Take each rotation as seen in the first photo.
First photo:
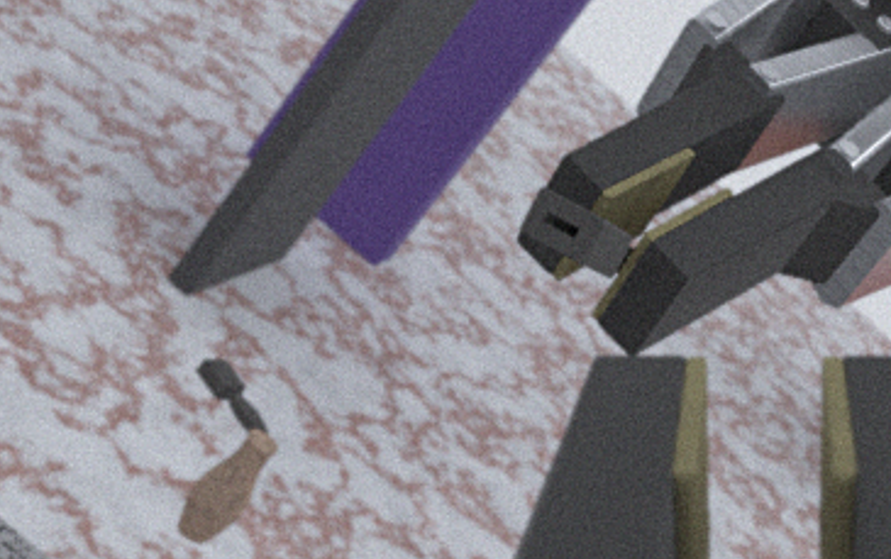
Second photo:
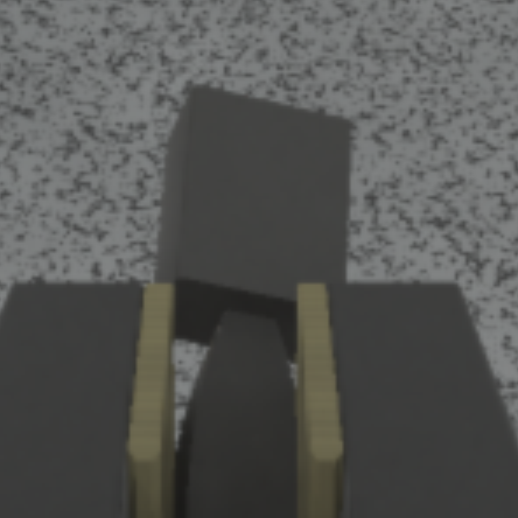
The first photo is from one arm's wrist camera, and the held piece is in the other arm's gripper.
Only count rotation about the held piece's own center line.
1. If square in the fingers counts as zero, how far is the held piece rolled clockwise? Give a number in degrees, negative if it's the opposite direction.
-16.5
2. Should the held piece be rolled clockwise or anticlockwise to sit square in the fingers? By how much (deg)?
16.5° clockwise
